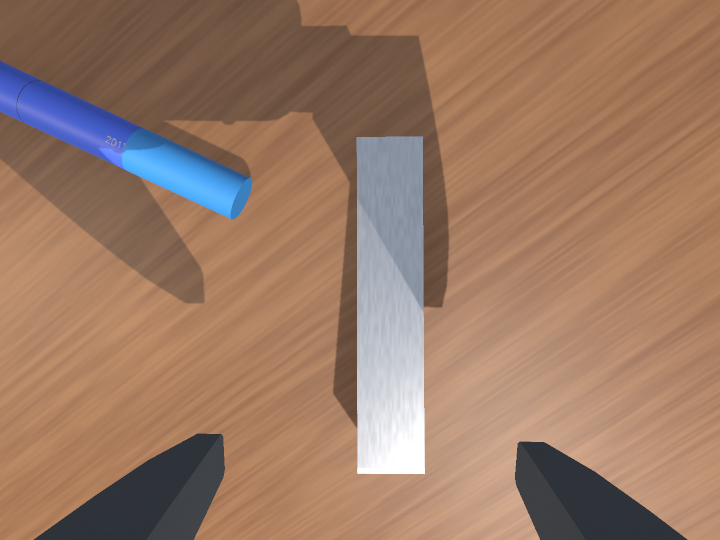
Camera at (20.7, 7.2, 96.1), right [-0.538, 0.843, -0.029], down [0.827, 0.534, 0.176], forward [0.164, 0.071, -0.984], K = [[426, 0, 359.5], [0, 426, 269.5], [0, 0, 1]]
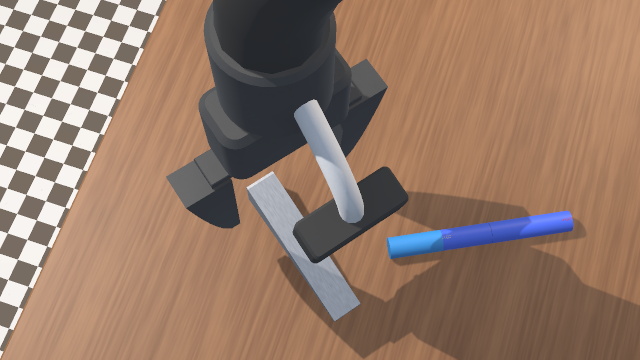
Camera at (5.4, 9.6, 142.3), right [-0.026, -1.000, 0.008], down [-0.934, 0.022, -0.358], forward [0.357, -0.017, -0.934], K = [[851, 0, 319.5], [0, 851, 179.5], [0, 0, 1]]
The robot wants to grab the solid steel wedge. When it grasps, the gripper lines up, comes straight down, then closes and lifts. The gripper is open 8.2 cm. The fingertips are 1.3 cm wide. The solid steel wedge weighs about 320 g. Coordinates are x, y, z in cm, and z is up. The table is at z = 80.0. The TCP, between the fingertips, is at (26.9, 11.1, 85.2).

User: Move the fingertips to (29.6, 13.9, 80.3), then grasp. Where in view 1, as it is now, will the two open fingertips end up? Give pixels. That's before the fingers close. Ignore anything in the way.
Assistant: (290, 465) and (491, 470)

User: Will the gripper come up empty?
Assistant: Yes.

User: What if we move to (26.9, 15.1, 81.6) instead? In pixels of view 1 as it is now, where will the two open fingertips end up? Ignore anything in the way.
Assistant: (350, 449) and (572, 454)

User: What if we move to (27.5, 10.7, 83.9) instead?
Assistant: (217, 437) and (479, 443)

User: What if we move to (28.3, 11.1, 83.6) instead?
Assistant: (220, 455) and (473, 462)

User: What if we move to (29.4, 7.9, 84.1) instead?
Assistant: (108, 440) and (371, 447)

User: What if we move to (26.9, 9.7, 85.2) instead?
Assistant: (179, 427) and (473, 434)

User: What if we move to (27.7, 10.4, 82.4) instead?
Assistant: (222, 412) and (456, 418)
